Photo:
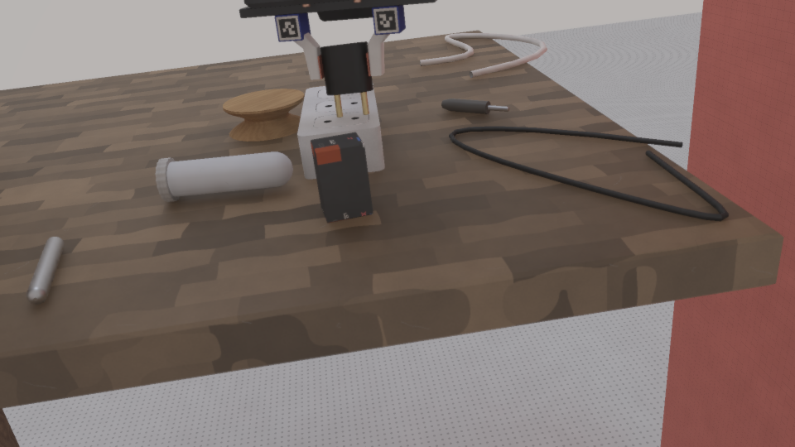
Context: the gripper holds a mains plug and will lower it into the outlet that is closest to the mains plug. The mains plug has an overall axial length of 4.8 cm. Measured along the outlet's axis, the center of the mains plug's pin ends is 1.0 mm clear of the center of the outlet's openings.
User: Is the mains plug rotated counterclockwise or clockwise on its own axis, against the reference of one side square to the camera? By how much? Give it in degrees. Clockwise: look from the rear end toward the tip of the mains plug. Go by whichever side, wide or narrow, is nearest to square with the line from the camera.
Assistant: 17 degrees clockwise
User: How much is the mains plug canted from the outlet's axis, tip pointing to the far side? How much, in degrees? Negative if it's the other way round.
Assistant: -11
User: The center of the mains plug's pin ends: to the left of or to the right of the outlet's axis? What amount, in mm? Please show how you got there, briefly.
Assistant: Tip at (353, 115), outlet at (341, 119)
Gap along the axis ≈ 1.0 mm
Pushed straight in, it lands at (353, 117)
Its miss has a component of 12.1 px right
Scale that way ≈ 1.46 px/mm
Offset = 12.1 / 1.46 = 8.3 mm
Answer: 8.3 mm right
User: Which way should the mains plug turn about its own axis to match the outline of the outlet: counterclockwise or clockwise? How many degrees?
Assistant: 16 degrees counterclockwise
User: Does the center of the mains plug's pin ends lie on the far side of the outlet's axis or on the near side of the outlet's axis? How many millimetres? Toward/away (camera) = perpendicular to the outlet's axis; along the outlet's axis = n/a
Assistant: Hard to tell from this view: probably between 5.0 mm to the near side and 5.0 mm to the far side. A closer look or another angle would help.
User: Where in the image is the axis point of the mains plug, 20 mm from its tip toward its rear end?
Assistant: (349, 86)
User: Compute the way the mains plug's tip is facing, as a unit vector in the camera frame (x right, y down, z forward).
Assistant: [0.11, 0.96, 0.25]
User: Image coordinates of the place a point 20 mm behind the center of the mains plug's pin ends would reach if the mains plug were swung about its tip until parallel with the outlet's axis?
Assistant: (349, 87)
